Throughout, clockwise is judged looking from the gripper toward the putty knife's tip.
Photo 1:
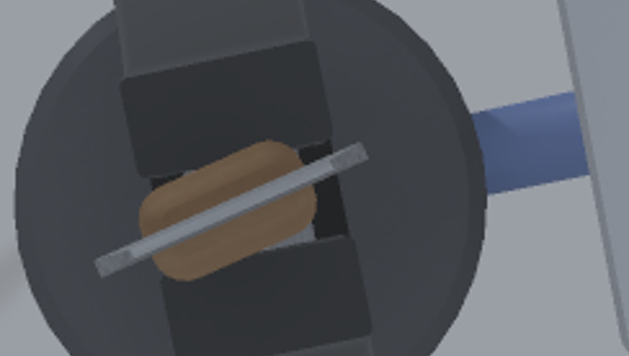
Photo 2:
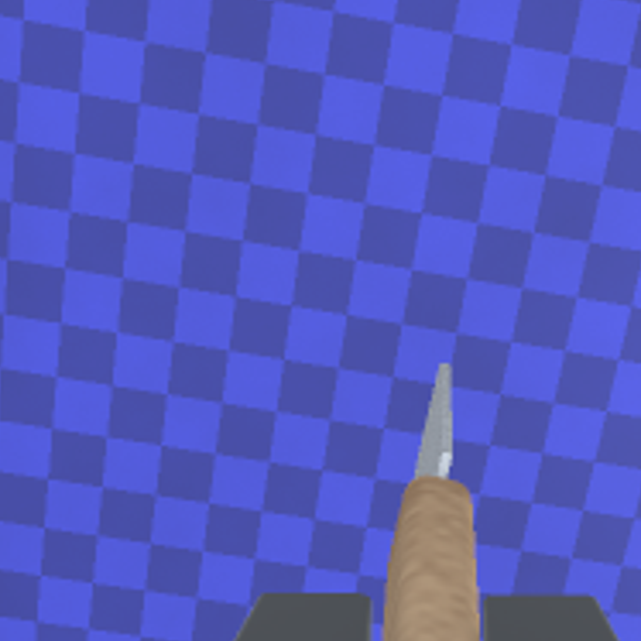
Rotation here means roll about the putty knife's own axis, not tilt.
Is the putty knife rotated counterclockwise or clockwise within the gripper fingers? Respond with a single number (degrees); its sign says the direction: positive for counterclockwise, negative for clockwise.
-12
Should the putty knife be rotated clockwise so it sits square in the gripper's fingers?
no
